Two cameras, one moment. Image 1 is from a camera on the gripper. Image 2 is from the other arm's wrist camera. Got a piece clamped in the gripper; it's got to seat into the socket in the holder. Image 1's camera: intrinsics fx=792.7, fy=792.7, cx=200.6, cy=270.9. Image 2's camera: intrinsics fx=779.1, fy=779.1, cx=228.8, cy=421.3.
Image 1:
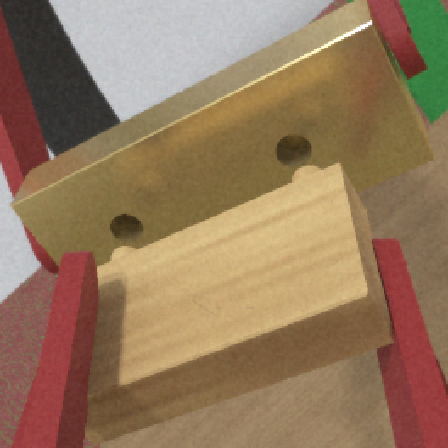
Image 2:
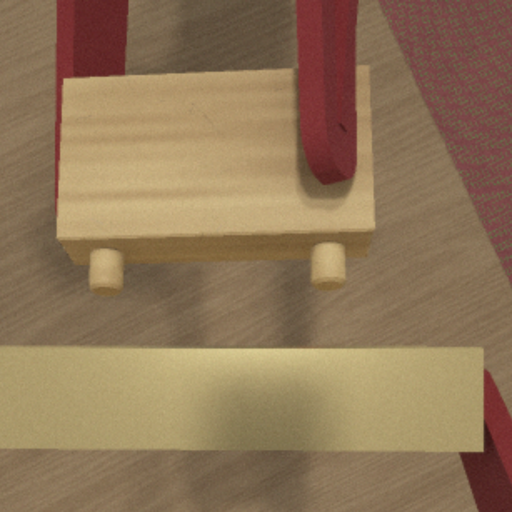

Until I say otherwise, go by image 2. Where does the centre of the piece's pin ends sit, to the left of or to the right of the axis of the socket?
Left

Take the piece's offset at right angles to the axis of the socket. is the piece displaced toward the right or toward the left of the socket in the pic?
toward the left

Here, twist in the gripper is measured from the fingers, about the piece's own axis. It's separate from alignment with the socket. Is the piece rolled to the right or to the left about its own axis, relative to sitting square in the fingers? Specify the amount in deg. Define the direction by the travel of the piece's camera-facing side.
Right, 26.3°

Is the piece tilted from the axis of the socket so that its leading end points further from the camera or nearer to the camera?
Nearer

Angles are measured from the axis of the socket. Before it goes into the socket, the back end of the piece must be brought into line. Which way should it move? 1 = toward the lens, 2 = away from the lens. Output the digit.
1

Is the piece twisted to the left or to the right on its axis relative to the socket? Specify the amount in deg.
Left, 1.3°
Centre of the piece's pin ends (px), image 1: (213, 218)
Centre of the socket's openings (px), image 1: (206, 191)
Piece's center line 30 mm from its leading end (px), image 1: (216, 337)
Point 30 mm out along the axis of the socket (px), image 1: (189, 277)
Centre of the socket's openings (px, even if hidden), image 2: (230, 355)
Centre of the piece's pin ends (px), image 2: (216, 288)
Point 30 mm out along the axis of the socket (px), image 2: (231, 183)
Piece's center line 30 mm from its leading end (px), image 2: (216, 132)
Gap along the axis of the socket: 11.7 mm
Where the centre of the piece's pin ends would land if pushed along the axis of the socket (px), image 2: (215, 355)
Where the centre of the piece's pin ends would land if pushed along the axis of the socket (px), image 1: (218, 187)
